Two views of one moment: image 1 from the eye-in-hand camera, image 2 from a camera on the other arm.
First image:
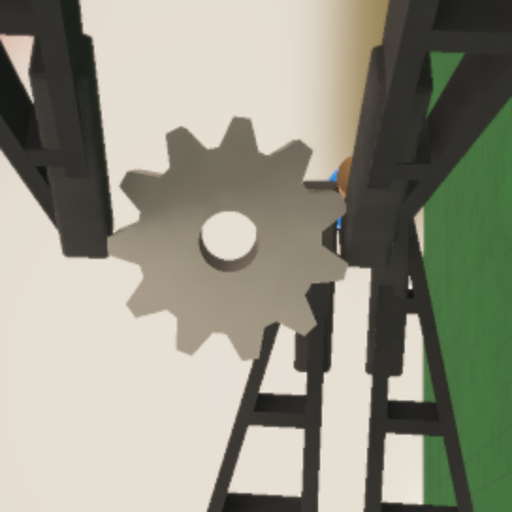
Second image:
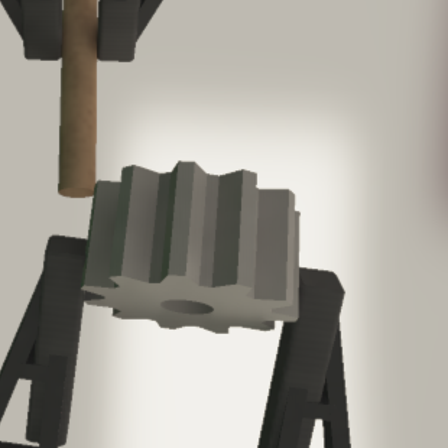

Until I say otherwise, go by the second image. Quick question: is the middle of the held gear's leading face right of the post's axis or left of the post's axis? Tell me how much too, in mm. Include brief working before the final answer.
Leading end at [194, 203], post at [76, 192]
Gap along the axis ≈ 4.4 mm
Pushed straight on, it lands at [194, 179]
Its miss has a component of 117.1 px right
Scale that way ≈ 5.46 px/mm
Offset = 117.1 / 5.46 = 21.4 mm
Answer: Right, 21.4 mm
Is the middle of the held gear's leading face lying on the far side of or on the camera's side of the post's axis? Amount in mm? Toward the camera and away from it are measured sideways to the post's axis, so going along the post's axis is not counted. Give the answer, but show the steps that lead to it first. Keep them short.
Leading end at [194, 203], post at [76, 192]
Gap along the axis ≈ 4.4 mm
Pushed straight on, it lands at [194, 179]
Its miss has a component of 13.1 px towards the camera
Scale that way ≈ 1.53 px/mm
Offset = 13.1 / 1.53 = 8.6 mm
Answer: Camera's side, 8.6 mm
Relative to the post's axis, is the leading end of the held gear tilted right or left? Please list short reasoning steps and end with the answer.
Leading end at [194, 203]
10 mm back along its center line: [190, 258]
If it were straight, that would be at [196, 259]
The difference has a component of 6.5 px left
At about 5.86 px/mm, that's 6.5 / 5.86 = 1.1 mm
Its rear end leans asin(1.1 / 10) = 6° that way, so its leading end points right
Answer: Right
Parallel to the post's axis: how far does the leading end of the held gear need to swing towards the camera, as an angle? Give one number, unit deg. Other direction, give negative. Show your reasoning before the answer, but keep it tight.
Leading end at [194, 203]
10 mm back along its center line: [190, 258]
If it were straight, that would be at [196, 259]
The difference has a component of 1.2 px towards the camera
At about 1.21 px/mm, that's 1.2 / 1.21 = 1.0 mm
Its rear end leans asin(1.0 / 10) = 6° that way, so its leading end points away from the camera
Answer: +6
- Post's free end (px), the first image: [358, 176]
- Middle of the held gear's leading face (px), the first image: [229, 232]
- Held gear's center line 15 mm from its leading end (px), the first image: [229, 240]
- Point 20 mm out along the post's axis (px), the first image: [359, 166]
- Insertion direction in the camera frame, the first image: [0.10, -0.11, 0.99]
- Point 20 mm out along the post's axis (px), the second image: [75, 299]
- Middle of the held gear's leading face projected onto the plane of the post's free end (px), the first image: [232, 233]
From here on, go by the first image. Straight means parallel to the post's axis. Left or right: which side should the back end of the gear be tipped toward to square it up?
Left
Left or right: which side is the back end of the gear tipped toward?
Right
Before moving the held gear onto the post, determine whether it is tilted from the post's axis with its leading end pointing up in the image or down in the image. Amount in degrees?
Up, 6 degrees
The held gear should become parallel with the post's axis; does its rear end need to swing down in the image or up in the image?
Up
